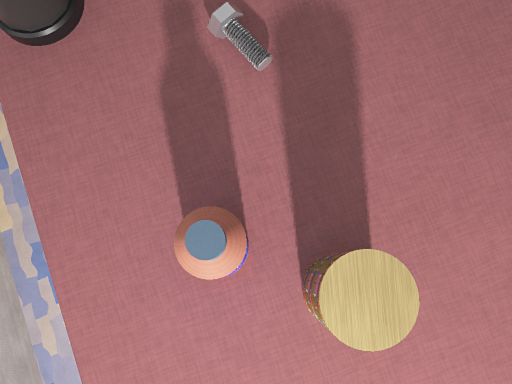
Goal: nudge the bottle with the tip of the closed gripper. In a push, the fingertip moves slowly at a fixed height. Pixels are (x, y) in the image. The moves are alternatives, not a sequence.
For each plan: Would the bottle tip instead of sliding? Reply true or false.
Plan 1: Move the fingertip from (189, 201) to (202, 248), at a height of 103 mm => true
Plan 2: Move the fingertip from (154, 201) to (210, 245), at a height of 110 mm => true
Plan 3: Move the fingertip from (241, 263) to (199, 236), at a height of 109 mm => true
